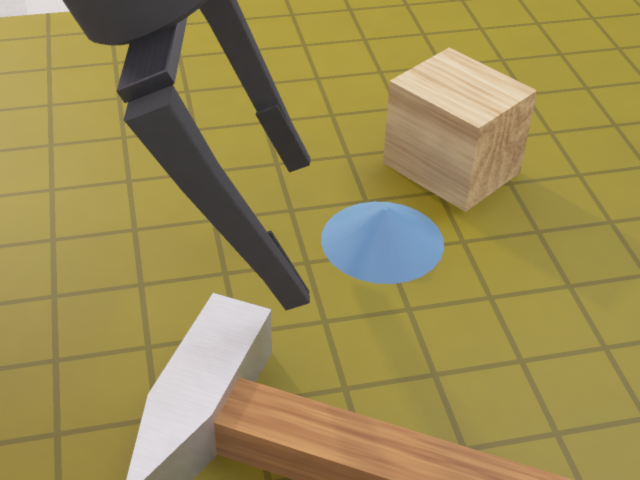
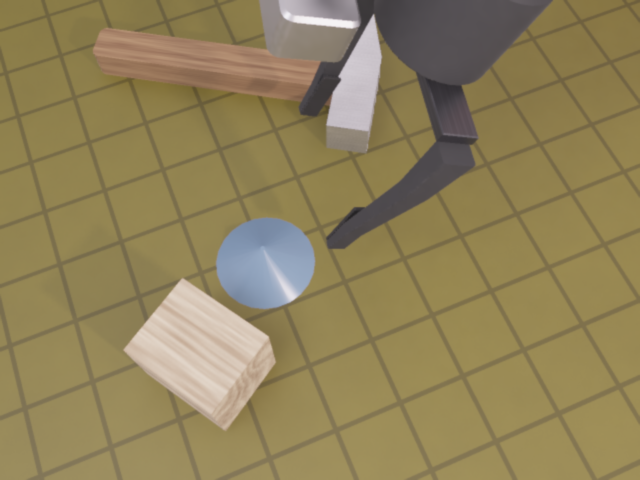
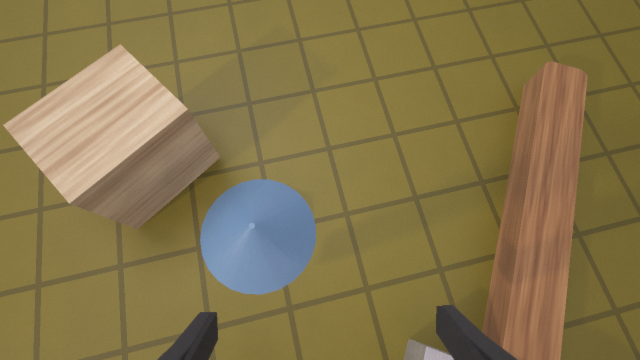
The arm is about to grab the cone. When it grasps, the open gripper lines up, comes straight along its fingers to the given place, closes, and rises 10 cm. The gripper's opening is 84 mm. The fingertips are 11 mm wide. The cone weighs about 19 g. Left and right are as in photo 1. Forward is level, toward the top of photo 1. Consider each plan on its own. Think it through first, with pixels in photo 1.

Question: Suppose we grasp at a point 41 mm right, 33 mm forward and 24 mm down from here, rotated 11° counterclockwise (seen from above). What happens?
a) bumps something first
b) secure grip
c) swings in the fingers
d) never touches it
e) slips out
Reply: Open fingertips: (363, 169) and (406, 281)
Their height above the table: 13 mm
Way in: clear.
The fingers overlap it by 8 mm from their tips.
They meet a corner or a slope.
That's too steep for friction to hold.
Answer: e

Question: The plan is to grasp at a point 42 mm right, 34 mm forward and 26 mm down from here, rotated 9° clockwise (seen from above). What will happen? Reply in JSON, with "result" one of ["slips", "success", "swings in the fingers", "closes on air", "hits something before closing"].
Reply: Open fingertips: (377, 282) and (393, 170)
Their height above the table: 12 mm
Way in: clear.
The fingers overlap it by 10 mm from their tips.
They meet a corner or a slope.
That's too steep for friction to hold.
Answer: {"result": "slips"}
